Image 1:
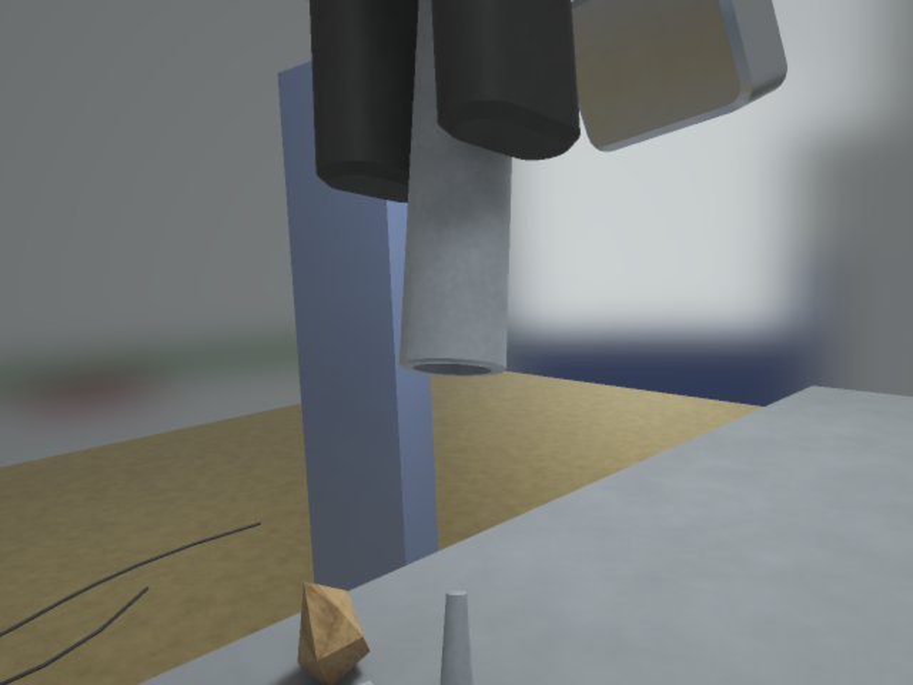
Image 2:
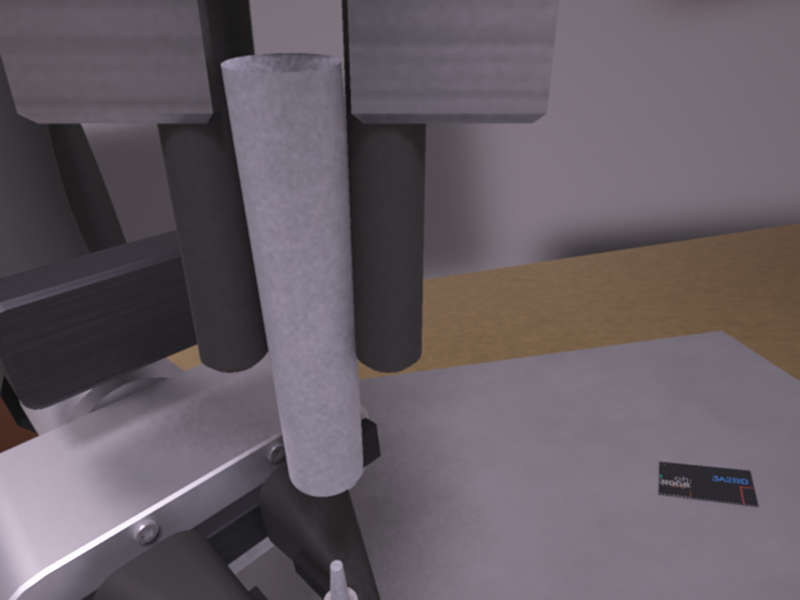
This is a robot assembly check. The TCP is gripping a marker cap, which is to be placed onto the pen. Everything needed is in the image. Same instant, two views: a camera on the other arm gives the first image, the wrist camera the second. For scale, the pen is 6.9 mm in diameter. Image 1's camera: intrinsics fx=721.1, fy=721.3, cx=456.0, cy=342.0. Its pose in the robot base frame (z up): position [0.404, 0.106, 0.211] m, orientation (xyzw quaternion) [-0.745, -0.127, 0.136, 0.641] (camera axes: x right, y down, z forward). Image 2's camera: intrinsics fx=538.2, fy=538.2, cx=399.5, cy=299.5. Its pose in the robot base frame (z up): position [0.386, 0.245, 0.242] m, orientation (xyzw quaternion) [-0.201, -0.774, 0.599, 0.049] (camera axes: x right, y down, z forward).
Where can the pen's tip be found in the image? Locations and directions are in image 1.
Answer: (456, 593)

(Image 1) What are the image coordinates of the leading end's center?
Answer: (452, 369)

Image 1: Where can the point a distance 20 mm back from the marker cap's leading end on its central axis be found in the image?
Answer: (460, 184)

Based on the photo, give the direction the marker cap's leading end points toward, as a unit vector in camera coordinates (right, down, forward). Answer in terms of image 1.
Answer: [-0.04, 0.98, -0.17]

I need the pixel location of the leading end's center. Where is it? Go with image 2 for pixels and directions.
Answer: (326, 466)

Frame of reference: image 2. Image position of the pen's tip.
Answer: (336, 565)

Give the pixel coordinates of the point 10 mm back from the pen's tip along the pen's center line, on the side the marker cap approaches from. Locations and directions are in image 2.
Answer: (332, 525)

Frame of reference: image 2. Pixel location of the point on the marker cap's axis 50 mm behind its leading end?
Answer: (289, 126)

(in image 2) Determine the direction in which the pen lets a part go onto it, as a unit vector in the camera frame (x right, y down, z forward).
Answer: [0.01, 0.88, 0.48]

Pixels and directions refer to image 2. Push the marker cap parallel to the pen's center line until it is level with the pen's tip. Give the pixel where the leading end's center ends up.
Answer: (336, 562)

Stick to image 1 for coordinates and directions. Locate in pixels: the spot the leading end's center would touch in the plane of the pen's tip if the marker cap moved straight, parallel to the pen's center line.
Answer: (452, 594)

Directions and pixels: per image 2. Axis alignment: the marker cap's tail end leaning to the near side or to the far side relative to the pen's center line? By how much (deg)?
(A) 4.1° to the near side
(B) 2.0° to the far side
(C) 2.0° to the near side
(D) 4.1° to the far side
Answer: A

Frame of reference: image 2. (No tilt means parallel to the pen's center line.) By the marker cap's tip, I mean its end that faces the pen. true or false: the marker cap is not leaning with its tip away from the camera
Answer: false

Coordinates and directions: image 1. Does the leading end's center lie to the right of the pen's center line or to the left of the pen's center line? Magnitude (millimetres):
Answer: 0 mm

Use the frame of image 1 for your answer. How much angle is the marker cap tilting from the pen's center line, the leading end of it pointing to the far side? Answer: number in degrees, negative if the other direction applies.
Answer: -3.4

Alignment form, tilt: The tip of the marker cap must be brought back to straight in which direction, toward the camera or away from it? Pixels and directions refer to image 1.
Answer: The tip must be brought back 3.4° away from the camera.
